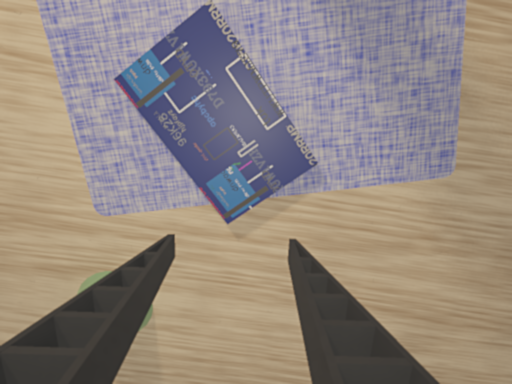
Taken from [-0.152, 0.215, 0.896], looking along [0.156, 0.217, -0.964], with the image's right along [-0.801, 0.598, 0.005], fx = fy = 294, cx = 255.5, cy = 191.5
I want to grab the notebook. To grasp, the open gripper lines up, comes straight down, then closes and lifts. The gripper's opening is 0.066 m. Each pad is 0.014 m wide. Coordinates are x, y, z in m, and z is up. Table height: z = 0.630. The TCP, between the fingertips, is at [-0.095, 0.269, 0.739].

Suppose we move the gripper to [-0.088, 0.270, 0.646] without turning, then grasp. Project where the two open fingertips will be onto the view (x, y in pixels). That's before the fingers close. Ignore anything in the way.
[197, 204] and [271, 207]

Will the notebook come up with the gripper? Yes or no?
No
